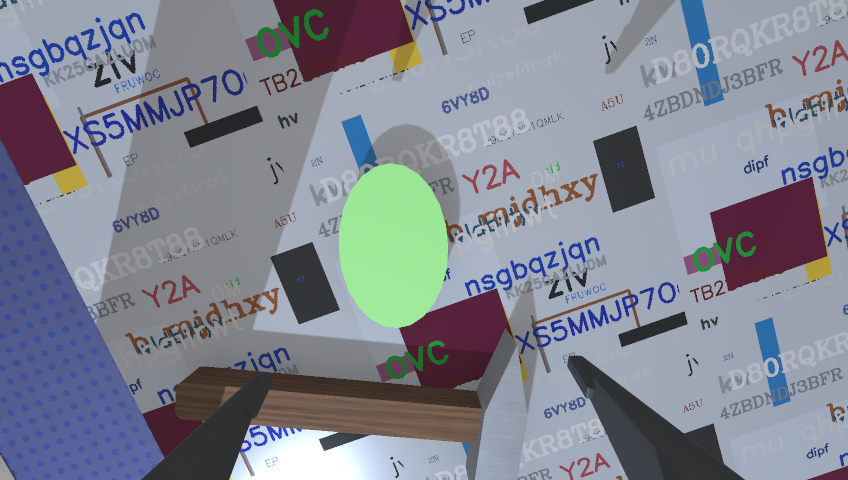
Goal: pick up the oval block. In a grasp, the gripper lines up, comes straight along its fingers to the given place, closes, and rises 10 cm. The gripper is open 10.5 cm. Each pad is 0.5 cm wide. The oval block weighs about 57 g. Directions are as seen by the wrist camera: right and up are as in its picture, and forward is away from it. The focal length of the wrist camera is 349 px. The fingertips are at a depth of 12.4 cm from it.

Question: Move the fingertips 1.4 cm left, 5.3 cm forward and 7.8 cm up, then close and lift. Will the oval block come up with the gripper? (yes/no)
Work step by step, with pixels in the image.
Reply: Open fingertips: (288, 179) and (496, 171)
Their height above the table: 2.2 cm
Way in: clear.
Between the pads: nothing. They close 0.6 cm short of it.
Answer: no

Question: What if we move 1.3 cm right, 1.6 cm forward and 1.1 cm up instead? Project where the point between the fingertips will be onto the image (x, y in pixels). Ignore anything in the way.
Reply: (453, 325)

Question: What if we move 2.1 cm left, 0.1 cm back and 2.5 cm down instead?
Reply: (359, 441)

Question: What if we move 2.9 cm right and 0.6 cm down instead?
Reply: (503, 384)

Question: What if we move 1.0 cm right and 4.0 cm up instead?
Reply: (448, 256)
